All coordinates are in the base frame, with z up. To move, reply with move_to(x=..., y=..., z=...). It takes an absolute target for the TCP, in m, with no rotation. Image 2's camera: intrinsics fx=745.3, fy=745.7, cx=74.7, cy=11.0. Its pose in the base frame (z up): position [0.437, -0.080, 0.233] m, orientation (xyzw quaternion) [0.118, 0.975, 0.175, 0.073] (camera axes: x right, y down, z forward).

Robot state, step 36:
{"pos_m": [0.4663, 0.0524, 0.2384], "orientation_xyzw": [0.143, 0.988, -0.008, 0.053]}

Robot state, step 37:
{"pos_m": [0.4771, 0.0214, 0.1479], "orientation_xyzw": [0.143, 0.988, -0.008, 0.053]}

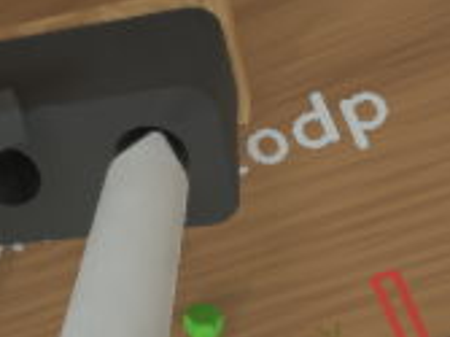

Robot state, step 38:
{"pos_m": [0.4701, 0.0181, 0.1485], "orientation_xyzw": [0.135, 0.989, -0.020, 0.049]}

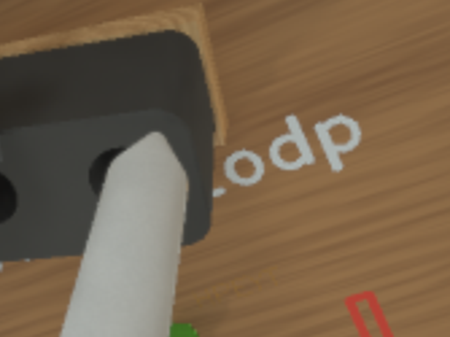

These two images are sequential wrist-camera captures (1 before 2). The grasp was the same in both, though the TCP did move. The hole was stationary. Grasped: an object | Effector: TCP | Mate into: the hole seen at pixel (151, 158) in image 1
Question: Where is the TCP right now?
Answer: [0.4701, 0.0181, 0.1485]

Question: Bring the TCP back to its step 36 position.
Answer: move_to(x=0.4663, y=0.0524, z=0.2384)

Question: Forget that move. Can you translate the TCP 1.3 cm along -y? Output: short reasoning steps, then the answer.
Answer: Now at [0.4701, 0.0181, 0.1485]
Move by [0.0000, -0.0130, 0.0000]
x: 0.4701 + 0.0000 = 0.4701
y: 0.0181 - 0.0130 = 0.0051
z: 0.1485 + 0.0000 = 0.1485
Answer: move_to(x=0.4701, y=0.0051, z=0.1485)
